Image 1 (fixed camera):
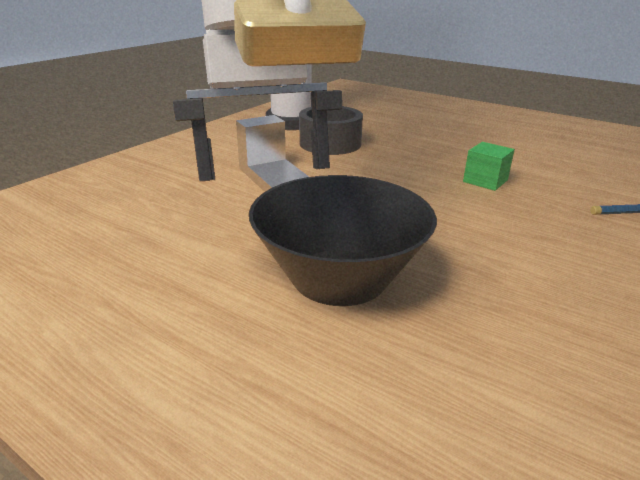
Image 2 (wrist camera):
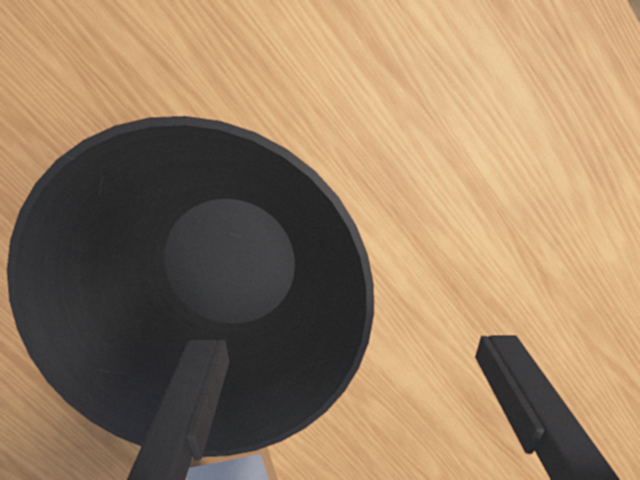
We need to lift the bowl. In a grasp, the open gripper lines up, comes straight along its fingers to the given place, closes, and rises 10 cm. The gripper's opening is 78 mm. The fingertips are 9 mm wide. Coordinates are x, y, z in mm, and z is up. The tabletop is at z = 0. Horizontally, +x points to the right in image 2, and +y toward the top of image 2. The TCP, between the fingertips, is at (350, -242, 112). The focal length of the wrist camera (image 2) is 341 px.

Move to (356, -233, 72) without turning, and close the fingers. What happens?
The fingers miss it, and close on air.
